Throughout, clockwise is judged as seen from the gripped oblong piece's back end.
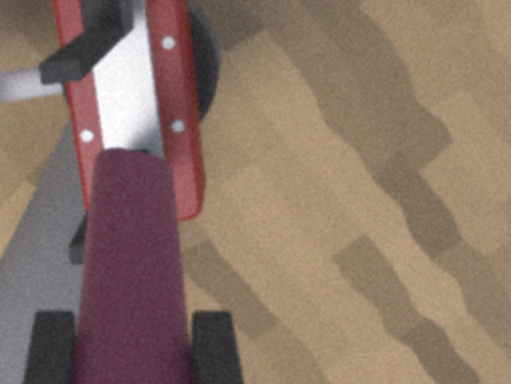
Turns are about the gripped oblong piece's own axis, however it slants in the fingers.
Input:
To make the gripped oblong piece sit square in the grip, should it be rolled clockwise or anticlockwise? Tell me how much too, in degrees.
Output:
Anticlockwise, 15°
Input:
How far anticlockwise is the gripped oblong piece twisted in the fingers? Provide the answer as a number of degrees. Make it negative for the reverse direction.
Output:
-15
